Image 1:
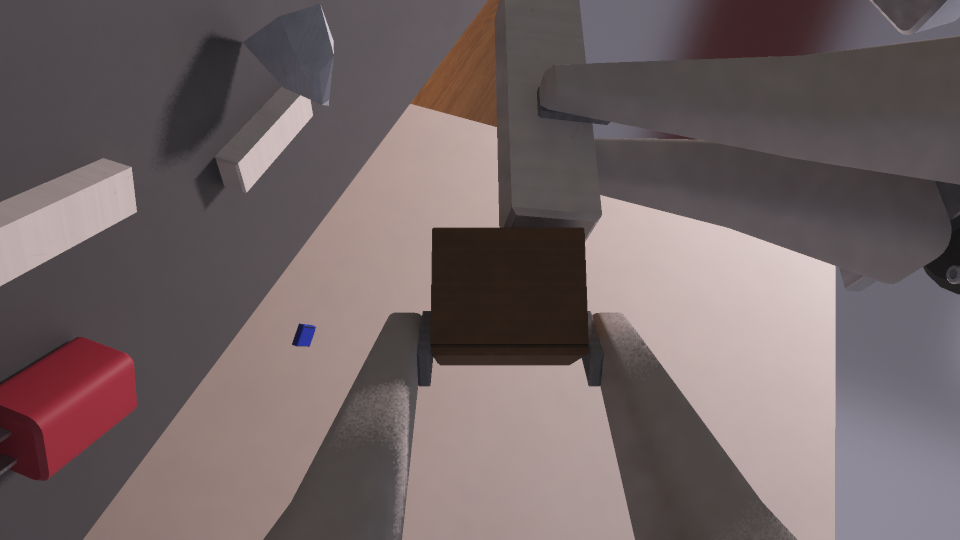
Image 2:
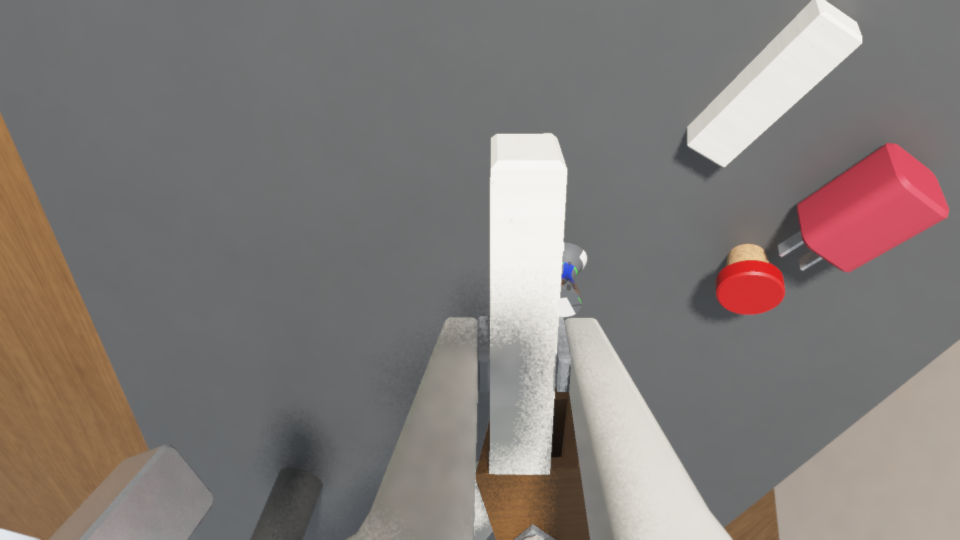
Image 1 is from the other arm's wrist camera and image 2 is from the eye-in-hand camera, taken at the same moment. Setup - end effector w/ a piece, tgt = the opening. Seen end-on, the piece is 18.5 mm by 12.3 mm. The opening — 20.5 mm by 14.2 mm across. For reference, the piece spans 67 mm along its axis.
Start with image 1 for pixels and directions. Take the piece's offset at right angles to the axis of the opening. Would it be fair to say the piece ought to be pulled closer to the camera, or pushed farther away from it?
pushed

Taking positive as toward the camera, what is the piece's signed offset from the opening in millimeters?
+1.3 mm

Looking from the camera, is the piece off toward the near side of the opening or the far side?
Near side

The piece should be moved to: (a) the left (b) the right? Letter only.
a

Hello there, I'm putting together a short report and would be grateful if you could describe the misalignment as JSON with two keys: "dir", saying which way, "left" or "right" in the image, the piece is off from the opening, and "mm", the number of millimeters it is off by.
{"dir": "right", "mm": 9.1}

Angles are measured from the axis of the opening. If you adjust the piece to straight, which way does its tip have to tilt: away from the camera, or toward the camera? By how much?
Away from the camera, 15 degrees

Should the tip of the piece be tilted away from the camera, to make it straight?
Yes
